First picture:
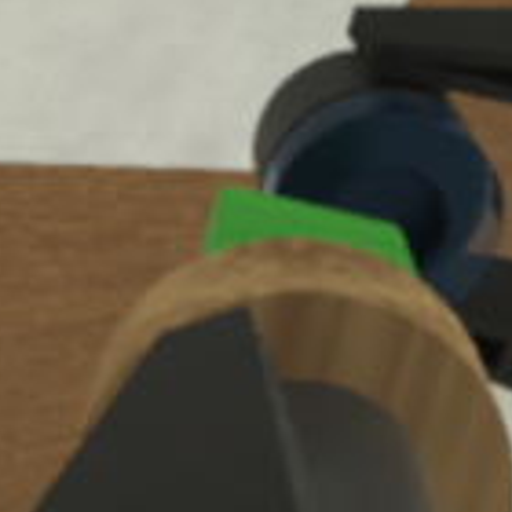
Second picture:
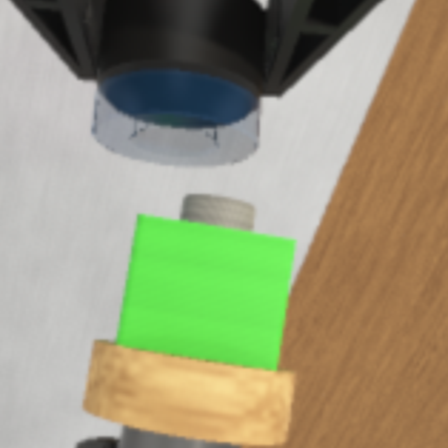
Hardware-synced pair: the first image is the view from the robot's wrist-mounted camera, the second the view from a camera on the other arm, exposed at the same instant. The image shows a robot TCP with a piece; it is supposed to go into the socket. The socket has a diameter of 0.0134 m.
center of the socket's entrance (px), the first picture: (387, 225)
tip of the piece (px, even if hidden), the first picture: (277, 300)
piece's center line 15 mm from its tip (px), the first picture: (283, 363)
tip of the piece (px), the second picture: (219, 202)
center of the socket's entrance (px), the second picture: (175, 143)
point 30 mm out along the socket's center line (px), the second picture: (159, 325)
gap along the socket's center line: 0.65 cm
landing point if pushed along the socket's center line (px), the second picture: (222, 166)
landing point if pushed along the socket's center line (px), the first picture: (272, 272)
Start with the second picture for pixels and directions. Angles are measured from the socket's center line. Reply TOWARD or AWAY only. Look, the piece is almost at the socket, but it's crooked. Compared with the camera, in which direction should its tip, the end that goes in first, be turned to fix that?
AWAY
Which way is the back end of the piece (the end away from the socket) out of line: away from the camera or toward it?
Away from the camera
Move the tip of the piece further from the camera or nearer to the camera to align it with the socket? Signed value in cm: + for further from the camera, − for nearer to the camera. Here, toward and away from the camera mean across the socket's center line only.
-1.12
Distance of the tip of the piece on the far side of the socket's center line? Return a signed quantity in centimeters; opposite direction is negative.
+1.12
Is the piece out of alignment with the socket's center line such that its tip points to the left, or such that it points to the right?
right
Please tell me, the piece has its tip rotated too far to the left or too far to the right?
Too far to the right.
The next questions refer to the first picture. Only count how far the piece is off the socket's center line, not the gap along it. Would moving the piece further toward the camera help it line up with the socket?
Yes
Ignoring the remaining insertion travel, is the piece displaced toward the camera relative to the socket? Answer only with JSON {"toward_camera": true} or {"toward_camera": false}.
{"toward_camera": false}
